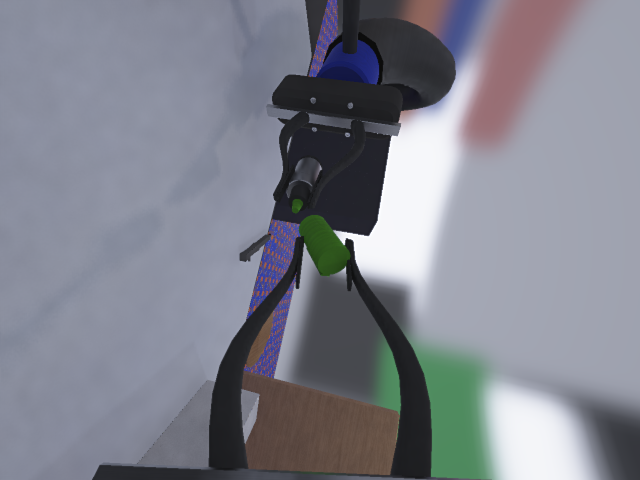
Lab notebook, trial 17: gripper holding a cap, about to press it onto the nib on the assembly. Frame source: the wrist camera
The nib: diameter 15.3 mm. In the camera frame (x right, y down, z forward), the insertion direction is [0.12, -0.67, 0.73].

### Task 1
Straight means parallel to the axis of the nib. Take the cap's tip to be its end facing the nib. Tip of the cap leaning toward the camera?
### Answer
No
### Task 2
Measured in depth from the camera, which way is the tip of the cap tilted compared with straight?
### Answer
Away from the camera
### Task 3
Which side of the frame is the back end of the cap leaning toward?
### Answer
Right
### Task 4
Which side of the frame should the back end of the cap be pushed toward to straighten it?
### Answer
Left
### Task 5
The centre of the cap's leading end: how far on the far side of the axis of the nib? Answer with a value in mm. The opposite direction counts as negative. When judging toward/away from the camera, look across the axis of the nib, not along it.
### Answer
2
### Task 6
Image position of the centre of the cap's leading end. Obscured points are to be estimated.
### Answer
[312, 227]
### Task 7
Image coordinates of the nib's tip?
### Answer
[295, 210]
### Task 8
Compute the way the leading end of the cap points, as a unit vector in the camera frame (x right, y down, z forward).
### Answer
[-0.35, -0.54, 0.77]
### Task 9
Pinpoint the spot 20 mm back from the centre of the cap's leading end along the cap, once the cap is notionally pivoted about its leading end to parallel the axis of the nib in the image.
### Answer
[307, 248]
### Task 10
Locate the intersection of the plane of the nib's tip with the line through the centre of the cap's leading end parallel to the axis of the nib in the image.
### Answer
[314, 218]
